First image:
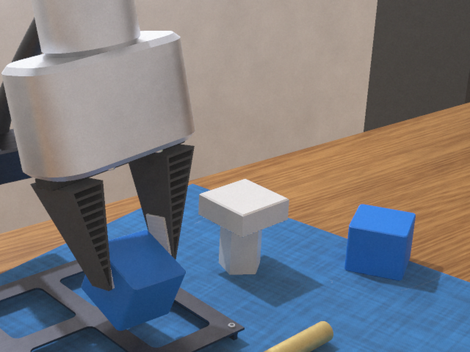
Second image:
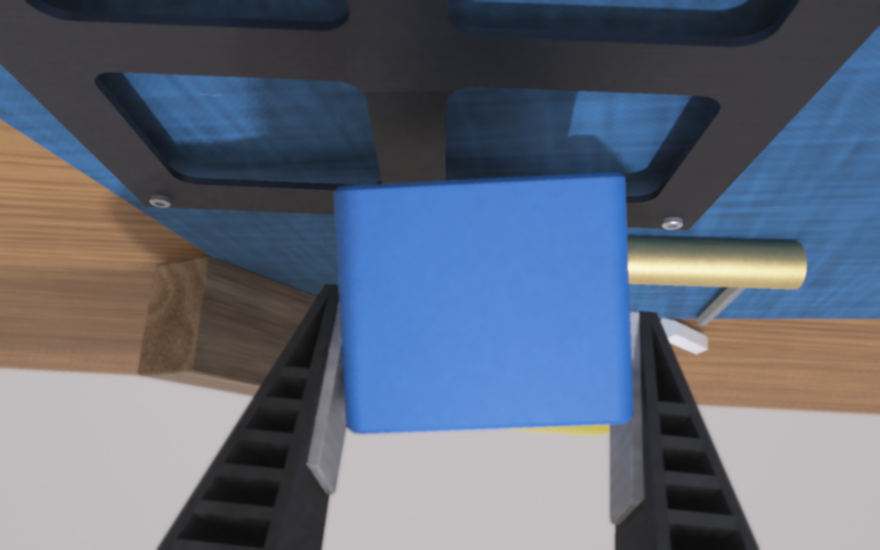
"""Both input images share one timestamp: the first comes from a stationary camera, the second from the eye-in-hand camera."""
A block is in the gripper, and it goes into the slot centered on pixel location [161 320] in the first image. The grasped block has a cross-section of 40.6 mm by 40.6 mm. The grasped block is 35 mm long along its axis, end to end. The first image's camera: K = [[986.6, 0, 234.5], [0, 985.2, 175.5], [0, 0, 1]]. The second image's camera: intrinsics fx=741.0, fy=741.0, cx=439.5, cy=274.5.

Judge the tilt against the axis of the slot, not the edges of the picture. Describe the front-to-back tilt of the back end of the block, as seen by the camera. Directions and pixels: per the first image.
Leaning toward the camera
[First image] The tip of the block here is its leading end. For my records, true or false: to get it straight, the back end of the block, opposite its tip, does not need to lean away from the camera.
False
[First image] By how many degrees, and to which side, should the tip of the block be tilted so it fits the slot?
16° to the right
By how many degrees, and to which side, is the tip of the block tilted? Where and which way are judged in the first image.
16° to the left
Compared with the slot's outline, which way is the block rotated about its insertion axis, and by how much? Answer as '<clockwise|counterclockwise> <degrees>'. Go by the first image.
counterclockwise 2
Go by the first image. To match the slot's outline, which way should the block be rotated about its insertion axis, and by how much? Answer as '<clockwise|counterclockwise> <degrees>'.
clockwise 2
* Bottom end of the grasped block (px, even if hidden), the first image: x=125, y=300
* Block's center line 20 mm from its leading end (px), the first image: x=134, y=276
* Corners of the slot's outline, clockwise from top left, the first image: x=109, y=317, x=166, y=294, x=212, y=323, x=155, y=349
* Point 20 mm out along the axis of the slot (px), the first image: x=161, y=292
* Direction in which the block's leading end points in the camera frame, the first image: [-0.33, 0.78, 0.53]
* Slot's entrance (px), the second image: x=565, y=153
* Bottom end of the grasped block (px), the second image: x=476, y=188
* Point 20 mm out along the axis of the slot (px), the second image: x=565, y=256
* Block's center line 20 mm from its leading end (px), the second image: x=481, y=310
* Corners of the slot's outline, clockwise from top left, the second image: x=446, y=85, x=729, y=97, x=652, y=203, x=445, y=195
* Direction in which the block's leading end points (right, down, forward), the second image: [-0.05, -1.00, -0.05]
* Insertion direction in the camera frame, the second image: [0.05, -0.96, 0.28]
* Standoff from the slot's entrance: 13.8 mm
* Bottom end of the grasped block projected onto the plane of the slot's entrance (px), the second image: x=478, y=112
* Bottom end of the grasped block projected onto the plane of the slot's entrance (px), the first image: x=124, y=319
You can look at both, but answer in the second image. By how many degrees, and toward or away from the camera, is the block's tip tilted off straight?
20 degrees, toward the camera.
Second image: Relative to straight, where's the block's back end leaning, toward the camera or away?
It's leaning away from the camera.
